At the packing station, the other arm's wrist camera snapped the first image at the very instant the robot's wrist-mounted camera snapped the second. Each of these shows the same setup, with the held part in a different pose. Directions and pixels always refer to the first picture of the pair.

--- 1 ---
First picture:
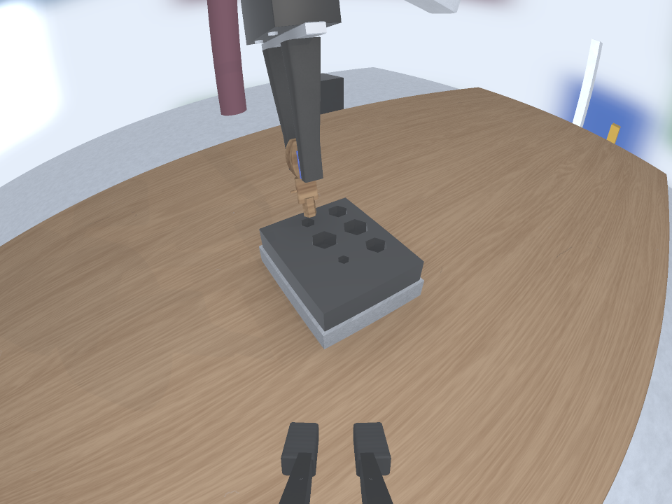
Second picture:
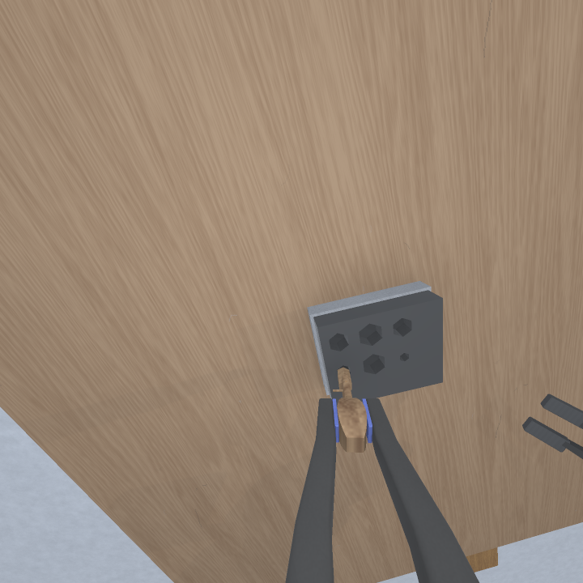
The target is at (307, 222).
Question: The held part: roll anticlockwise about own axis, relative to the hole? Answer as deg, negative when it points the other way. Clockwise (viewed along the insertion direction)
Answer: -7
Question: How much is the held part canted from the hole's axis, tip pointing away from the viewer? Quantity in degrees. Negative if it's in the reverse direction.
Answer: -9
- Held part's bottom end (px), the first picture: (310, 214)

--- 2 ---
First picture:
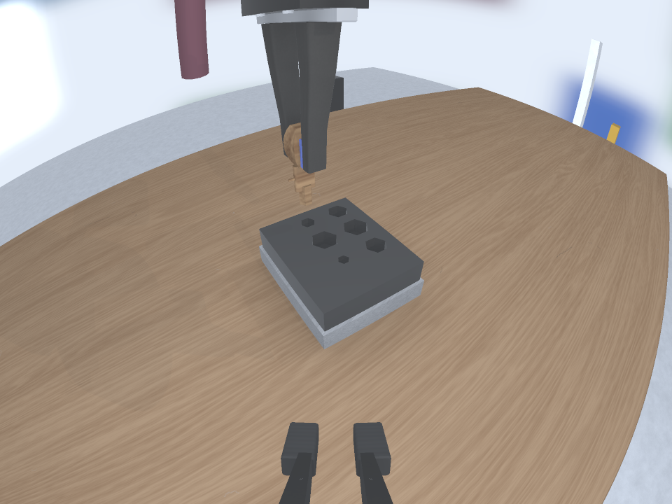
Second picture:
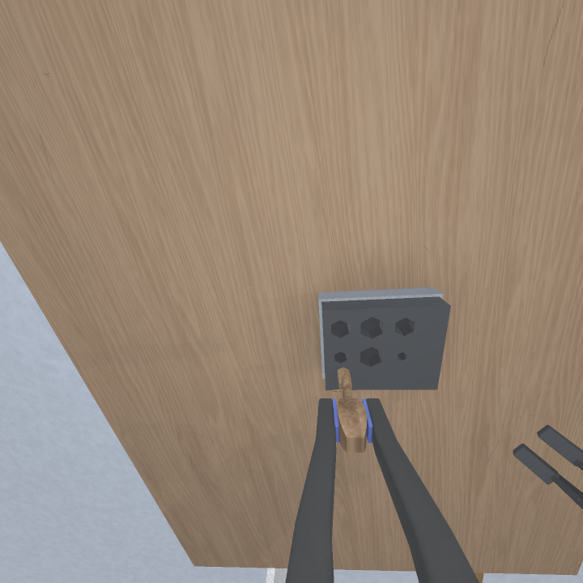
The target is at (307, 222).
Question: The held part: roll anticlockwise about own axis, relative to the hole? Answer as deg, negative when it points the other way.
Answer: 0
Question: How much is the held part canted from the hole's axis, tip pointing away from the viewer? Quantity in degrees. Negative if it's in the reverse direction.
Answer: 0
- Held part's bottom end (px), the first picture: (306, 202)

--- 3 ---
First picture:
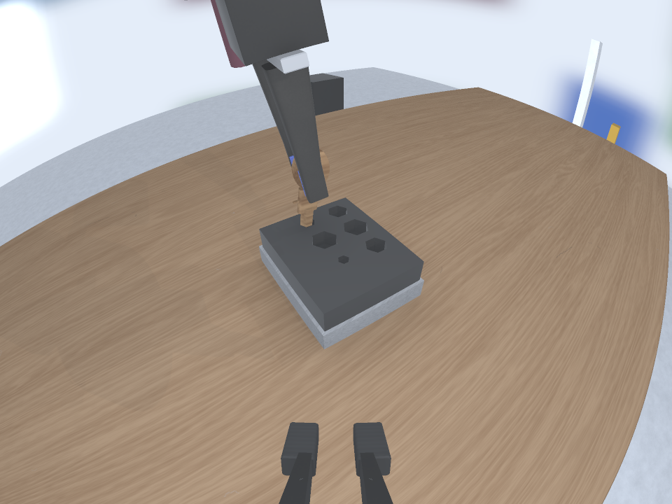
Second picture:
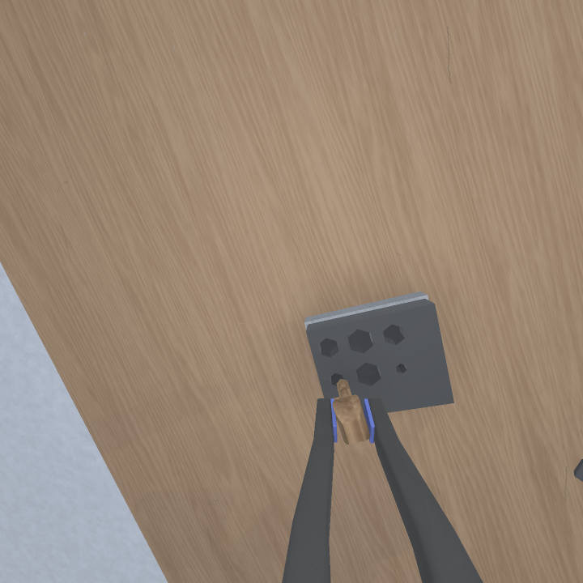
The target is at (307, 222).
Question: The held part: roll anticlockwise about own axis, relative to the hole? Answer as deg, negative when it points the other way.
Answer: +3
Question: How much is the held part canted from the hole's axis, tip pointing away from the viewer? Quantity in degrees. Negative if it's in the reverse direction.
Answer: +1
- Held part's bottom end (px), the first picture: (306, 223)

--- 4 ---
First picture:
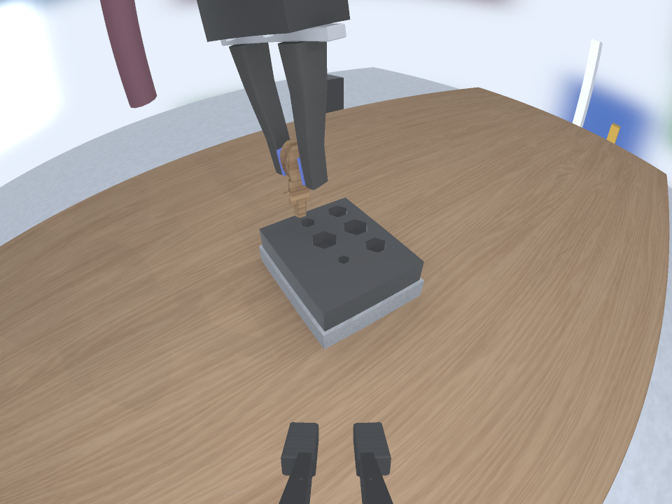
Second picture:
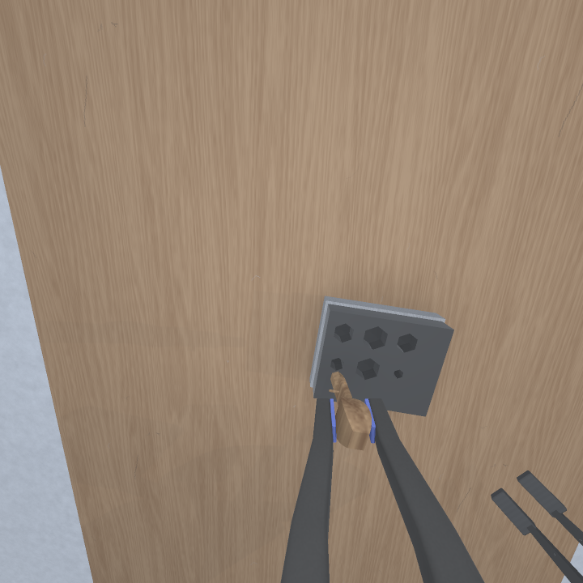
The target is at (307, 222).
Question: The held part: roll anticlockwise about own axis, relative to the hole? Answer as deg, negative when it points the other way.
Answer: -4
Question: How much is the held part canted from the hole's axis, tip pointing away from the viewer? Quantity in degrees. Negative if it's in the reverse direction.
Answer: +5
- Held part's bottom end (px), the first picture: (300, 213)

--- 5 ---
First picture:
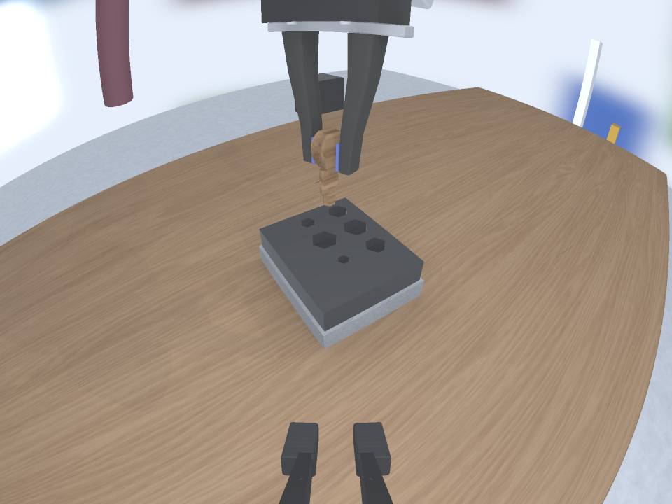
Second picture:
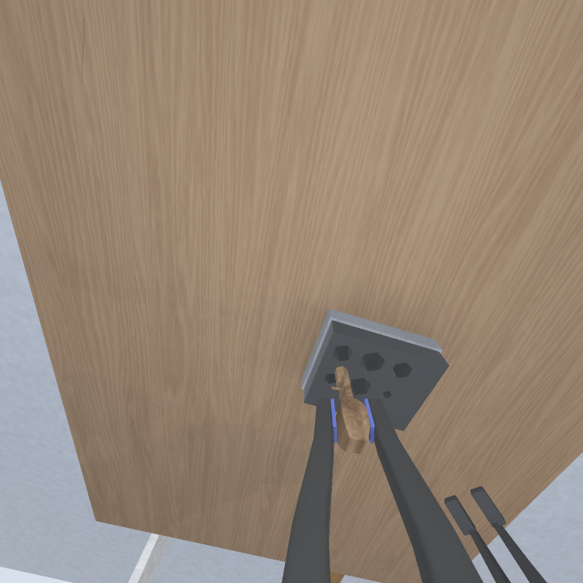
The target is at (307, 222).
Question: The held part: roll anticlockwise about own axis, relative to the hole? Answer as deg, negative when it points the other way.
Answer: +7
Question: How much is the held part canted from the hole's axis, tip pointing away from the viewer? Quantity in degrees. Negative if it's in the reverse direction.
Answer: +2
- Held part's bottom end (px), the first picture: (329, 202)
